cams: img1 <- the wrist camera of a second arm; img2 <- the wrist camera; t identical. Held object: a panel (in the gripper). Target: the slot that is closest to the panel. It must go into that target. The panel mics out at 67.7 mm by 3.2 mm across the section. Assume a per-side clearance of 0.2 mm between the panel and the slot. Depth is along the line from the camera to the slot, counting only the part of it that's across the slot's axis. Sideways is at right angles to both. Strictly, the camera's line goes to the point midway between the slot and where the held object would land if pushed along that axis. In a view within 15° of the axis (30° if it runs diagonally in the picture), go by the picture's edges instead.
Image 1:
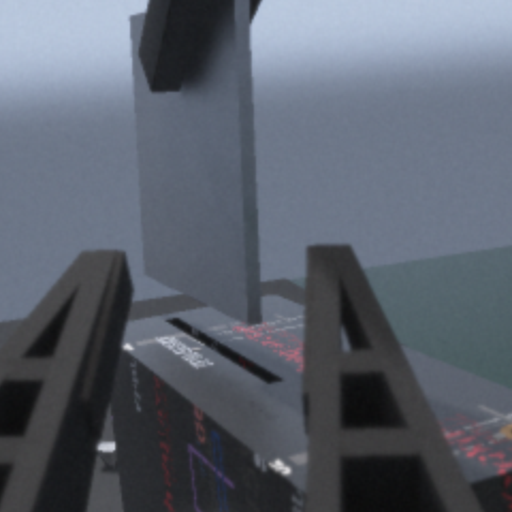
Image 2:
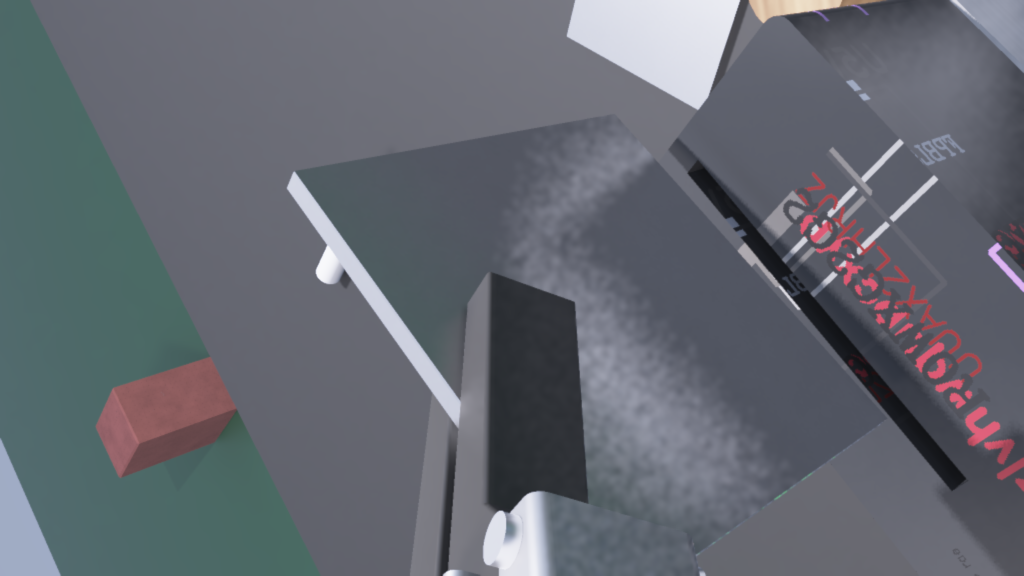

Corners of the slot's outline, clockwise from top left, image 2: [697, 159], [968, 480], [951, 491], [687, 173]
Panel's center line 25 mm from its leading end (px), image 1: [190, 190]
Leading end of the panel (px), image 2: [736, 261]
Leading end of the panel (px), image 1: [196, 296]
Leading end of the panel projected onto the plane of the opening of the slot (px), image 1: [200, 333]
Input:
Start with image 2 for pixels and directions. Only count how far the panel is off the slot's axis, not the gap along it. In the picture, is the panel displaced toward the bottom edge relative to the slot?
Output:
No
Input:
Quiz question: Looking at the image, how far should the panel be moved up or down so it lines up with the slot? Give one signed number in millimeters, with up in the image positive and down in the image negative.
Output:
-14 mm
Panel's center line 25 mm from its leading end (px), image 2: [645, 297]
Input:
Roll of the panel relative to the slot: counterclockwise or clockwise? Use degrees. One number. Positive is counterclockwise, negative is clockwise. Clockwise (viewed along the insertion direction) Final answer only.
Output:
2.1
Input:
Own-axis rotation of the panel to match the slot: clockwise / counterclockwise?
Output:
Clockwise
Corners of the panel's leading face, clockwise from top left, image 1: [144, 275], [155, 274], [262, 323], [248, 325]
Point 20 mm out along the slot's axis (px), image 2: [748, 350]
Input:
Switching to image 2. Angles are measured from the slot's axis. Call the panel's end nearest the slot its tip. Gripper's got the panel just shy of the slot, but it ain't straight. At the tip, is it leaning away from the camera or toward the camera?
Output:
Away
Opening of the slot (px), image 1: [216, 346]
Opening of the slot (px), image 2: [817, 315]
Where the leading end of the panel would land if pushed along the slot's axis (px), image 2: [767, 249]
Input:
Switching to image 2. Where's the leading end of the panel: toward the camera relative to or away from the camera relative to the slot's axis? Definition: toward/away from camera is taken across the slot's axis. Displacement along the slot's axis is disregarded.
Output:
Away
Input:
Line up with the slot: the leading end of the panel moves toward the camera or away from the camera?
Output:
Toward
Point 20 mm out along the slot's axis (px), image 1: [207, 258]
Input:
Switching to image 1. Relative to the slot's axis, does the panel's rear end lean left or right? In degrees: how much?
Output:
Right, 3.3°
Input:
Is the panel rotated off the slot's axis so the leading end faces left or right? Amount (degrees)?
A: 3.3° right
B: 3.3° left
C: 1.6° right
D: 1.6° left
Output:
B
